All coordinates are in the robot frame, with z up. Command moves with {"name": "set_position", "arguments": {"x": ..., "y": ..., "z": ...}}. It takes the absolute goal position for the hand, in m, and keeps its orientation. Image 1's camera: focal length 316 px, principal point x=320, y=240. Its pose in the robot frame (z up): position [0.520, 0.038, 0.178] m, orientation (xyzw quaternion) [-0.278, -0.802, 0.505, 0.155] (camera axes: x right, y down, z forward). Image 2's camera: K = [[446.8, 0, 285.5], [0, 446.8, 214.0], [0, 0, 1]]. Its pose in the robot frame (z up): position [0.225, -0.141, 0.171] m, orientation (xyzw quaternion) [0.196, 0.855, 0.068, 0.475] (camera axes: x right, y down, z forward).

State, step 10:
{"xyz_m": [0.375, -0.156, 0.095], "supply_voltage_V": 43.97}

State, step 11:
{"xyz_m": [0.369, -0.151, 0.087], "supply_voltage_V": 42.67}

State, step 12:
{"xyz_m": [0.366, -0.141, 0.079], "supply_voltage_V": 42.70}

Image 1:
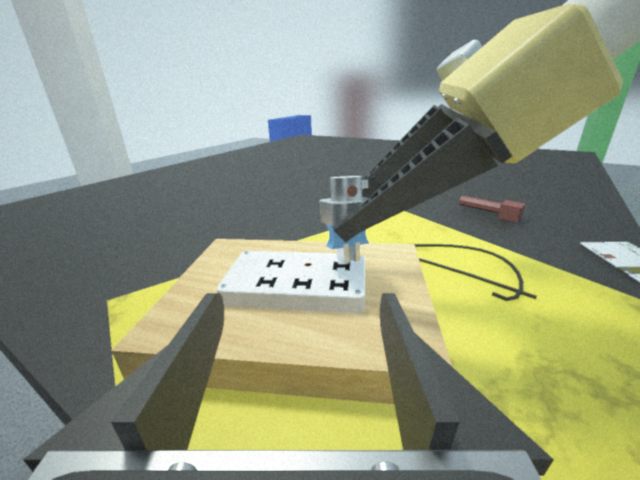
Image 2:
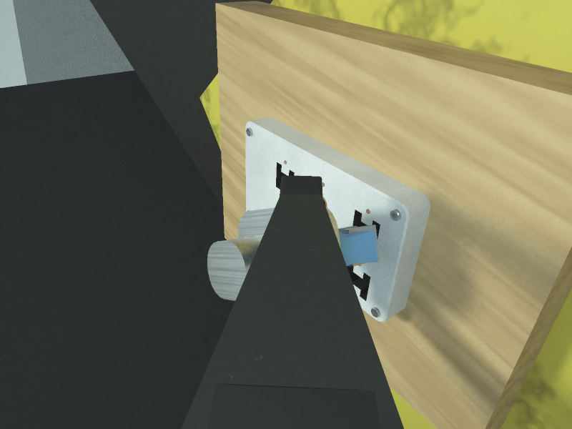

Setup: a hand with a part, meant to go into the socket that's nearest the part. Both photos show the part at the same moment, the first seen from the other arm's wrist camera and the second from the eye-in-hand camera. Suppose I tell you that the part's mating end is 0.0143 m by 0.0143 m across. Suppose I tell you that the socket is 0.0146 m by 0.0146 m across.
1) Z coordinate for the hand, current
0.079
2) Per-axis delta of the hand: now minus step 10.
[-0.009, 0.015, -0.016]
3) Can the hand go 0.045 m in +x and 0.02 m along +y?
{"name": "set_position", "arguments": {"x": 0.411, "y": -0.121, "z": 0.079}}
